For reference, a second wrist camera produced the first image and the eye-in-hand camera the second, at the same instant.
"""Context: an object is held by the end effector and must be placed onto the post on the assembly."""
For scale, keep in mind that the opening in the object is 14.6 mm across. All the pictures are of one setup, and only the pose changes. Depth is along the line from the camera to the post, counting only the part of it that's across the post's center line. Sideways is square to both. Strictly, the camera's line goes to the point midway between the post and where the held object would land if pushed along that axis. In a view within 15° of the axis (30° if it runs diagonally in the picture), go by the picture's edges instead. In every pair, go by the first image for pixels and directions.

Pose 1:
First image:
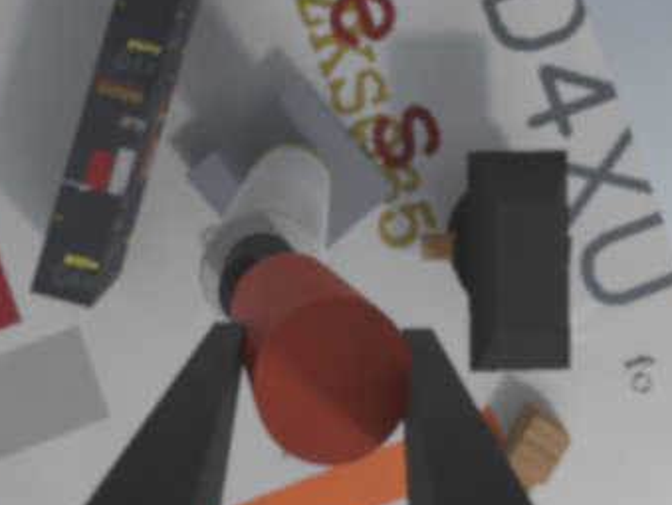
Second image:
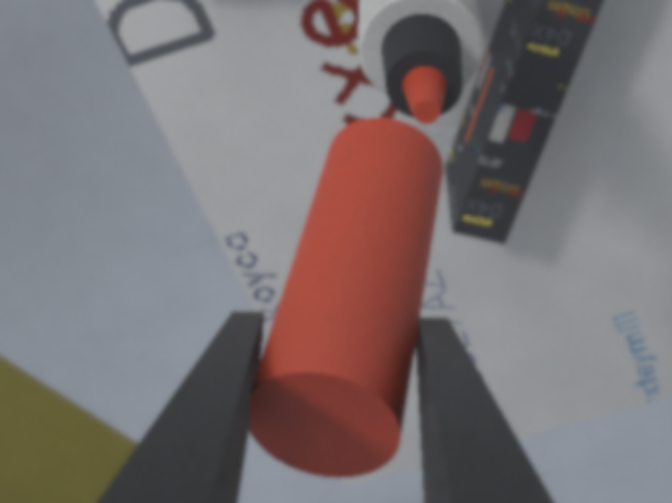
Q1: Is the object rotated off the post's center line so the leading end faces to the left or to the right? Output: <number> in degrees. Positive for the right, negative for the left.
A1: -7
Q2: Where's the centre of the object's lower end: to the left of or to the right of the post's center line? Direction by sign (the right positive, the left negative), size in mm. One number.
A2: 5.7
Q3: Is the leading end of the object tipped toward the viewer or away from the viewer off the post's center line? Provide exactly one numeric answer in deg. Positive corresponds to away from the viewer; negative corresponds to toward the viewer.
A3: 8
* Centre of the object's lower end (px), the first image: (288, 311)

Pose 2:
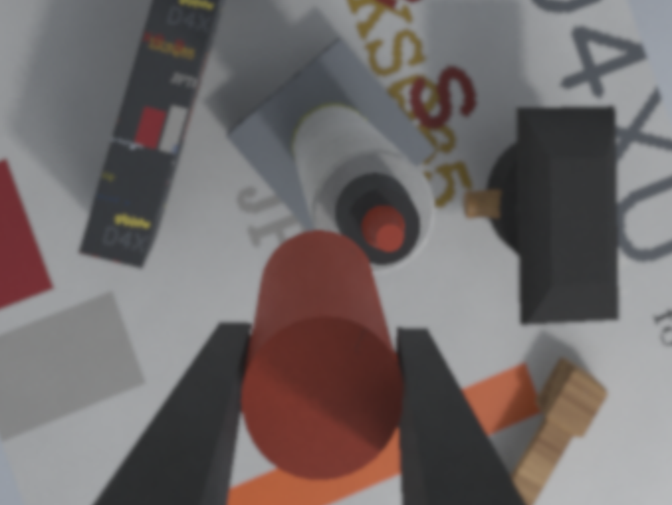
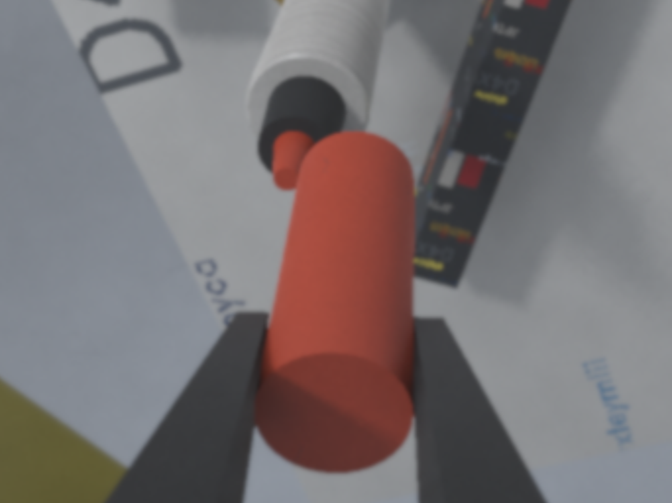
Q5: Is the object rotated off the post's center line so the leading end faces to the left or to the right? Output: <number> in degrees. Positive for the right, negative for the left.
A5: 3
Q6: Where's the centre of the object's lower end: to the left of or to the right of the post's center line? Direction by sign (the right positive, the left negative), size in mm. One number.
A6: -11.5
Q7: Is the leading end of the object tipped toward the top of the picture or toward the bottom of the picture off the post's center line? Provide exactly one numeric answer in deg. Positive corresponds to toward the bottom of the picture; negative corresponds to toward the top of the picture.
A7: 0
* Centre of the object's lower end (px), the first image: (317, 286)

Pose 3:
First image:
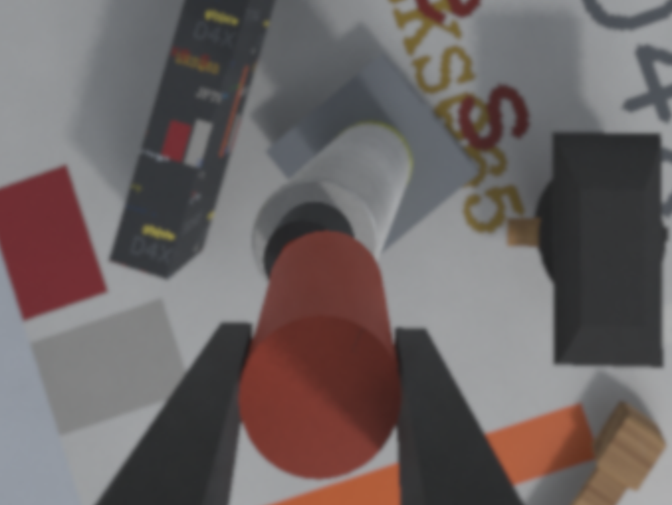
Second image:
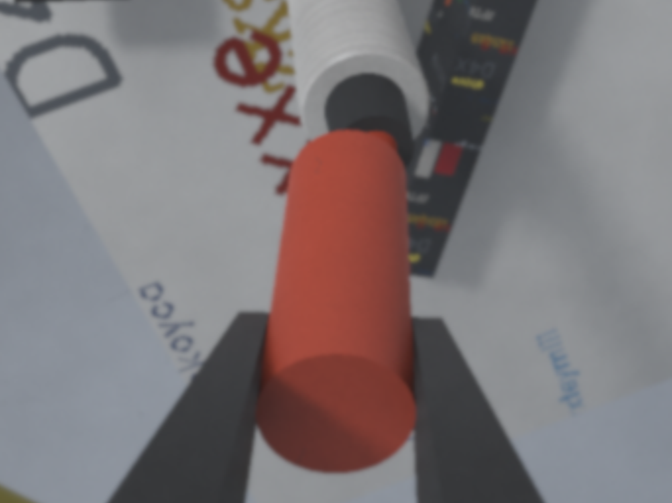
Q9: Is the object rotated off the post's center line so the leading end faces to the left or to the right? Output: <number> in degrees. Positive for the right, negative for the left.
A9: -6
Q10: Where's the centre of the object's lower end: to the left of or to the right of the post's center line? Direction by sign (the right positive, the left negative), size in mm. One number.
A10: 5.2
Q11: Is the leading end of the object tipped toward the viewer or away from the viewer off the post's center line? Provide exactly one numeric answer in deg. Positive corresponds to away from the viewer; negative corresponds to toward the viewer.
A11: 4
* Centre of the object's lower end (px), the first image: (326, 288)
